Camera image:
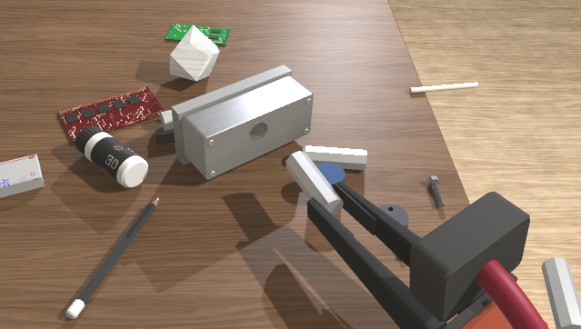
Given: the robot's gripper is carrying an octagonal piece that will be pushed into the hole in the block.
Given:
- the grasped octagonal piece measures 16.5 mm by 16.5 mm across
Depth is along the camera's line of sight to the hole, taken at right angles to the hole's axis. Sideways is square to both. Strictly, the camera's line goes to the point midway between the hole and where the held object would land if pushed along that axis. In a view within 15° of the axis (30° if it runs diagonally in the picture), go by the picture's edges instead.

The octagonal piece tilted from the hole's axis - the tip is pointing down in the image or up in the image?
up

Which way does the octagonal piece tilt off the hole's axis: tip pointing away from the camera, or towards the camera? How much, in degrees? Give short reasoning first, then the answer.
If it were straight, the octagonal piece would be seen about 56° from end-on
It's seen about 52° from end-on
Its rear end leans 56 - 52 = 4° towards the camera, so its tip points away from the camera
So: away, 4°

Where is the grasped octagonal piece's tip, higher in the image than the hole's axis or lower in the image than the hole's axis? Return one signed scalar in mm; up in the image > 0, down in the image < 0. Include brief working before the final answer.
Tip at (295, 160), hole at (258, 131)
Gap along the axis ≈ 47.8 mm
Pushed straight in, it lands at (258, 125)
Its miss has a component of 4.3 px up in the image
Scale that way ≈ 1.28 px/mm
Offset = 4.3 / 1.28 = 3.4 mm
So: 3.4

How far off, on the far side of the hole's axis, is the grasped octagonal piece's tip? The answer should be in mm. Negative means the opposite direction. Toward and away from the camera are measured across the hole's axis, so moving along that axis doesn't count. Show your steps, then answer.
Tip at (295, 160), hole at (258, 131)
Gap along the axis ≈ 47.8 mm
Pushed straight in, it lands at (258, 125)
Its miss has a component of 4.3 px towards the camera
Scale that way ≈ 0.81 px/mm
Offset = 4.3 / 0.81 = 5.3 mm
So: -5.3
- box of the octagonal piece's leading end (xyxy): [285, 150, 305, 169]
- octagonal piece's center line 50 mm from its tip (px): (331, 207)
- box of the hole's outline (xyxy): [249, 122, 267, 141]
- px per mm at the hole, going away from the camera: 0.8
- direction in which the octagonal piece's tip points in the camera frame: [-0.47, -0.60, 0.65]
